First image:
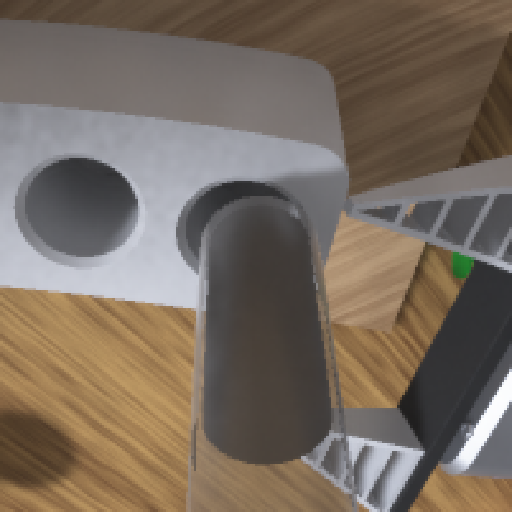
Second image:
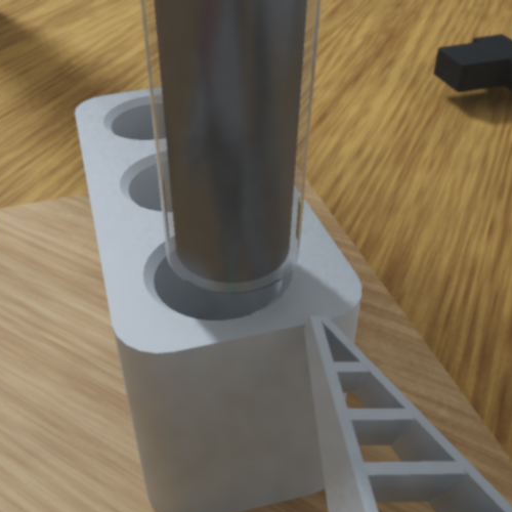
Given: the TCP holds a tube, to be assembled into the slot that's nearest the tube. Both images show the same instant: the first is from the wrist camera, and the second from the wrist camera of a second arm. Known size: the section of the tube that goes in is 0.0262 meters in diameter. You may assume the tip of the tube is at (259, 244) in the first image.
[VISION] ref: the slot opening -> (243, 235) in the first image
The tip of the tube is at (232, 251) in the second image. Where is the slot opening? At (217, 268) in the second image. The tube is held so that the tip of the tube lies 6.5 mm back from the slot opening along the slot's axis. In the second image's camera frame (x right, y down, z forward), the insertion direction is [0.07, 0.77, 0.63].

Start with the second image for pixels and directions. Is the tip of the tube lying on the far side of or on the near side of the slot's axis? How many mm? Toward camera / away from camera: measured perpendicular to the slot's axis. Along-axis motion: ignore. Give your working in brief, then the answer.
The second image: tip at (232, 251), slot at (217, 268)
The first image: tip at (259, 244), slot at (243, 235)
Let g be the gap along the axis, d the offset away from the second image's camera, and s the offset to the right in the second image
s ≈ 3.2 mm
In the second image it looks 3.2 mm out along the axis: 0.77 g + 0.63 d - 0.01 s = 3.2
In the first image it looks 3.8 mm across the axis (right is positive): -0.94 d + 0.35 s = 3.8
Solving: g = 6.5 mm, d = -2.9 mm
Final answer: 2.9 mm to the near side
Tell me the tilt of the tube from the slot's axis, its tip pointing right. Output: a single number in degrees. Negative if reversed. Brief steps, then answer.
Tip at (232, 251)
30 mm back along its center line: (231, 112)
If it were straight, that would be at (228, 109)
The difference has a component of 2.6 px right
At about 6.03 px/mm, that's 2.6 / 6.03 = 0.4 mm
Its rear end leans asin(0.4 / 30) = 1° that way, so its tip points left
Final answer: -1
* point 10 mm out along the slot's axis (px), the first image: (241, 258)
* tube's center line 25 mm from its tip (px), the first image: (262, 310)
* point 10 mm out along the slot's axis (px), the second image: (215, 229)
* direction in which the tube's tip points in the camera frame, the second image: [0.06, 0.74, 0.66]
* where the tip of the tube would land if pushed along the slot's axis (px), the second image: (233, 276)
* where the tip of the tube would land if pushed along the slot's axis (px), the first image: (260, 229)
